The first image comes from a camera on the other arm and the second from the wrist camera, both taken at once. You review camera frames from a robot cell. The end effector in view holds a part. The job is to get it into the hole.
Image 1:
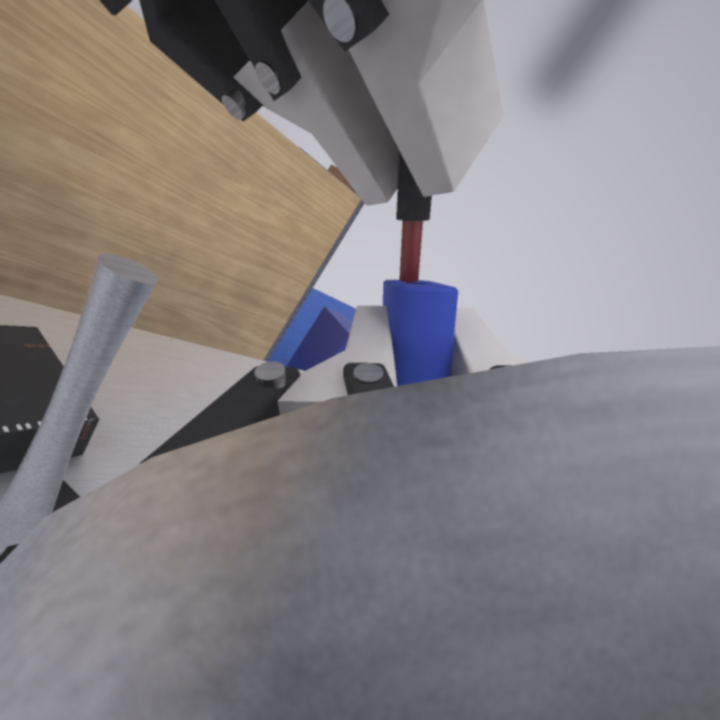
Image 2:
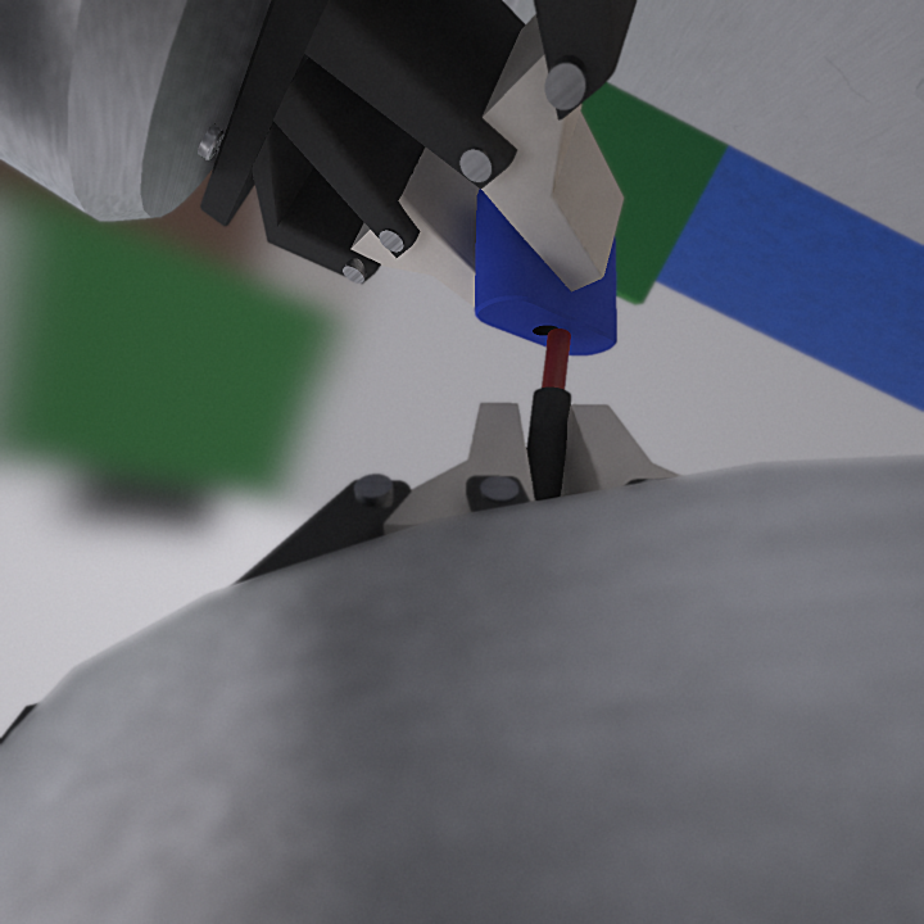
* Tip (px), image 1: (408, 280)
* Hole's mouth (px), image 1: (416, 283)
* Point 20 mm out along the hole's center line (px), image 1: (422, 184)
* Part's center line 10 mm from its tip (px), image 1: (411, 233)
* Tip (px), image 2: (559, 334)
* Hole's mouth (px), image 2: (545, 330)
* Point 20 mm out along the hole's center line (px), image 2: (545, 432)
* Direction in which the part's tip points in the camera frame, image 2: [0.16, -0.96, 0.25]
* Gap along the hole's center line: 0.6 mm
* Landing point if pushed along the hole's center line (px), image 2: (559, 331)
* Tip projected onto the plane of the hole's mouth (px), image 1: (408, 282)
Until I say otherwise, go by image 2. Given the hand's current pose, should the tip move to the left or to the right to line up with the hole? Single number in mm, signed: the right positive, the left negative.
-2.6
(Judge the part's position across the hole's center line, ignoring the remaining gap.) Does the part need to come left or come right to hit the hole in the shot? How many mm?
Left, 2.6 mm
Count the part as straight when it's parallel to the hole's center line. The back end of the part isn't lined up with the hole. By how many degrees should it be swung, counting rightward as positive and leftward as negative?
+6°
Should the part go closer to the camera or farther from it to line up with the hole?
Closer
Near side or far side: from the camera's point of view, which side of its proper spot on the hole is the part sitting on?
Far side
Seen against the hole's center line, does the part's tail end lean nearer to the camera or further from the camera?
Nearer
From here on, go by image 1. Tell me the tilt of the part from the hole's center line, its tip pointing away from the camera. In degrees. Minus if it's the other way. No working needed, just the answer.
+11
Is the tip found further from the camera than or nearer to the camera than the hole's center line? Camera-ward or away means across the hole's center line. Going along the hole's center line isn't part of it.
Further
